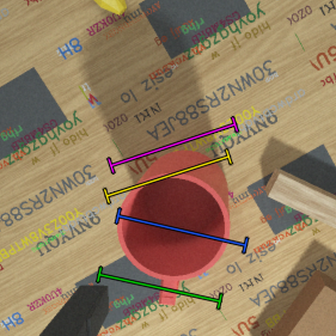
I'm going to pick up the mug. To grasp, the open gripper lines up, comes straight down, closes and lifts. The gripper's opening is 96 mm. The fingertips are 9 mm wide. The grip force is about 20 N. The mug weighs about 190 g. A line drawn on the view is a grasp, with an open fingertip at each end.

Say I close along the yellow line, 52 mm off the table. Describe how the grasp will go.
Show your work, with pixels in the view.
Open fingertips: (106, 196) and (228, 156)
Way in: clear.
The fingers overlap it by 28 mm from their tips.
They meet a corner or a slope.
That's too steep for friction to hold.
Answer: It slips out as the fingers close.
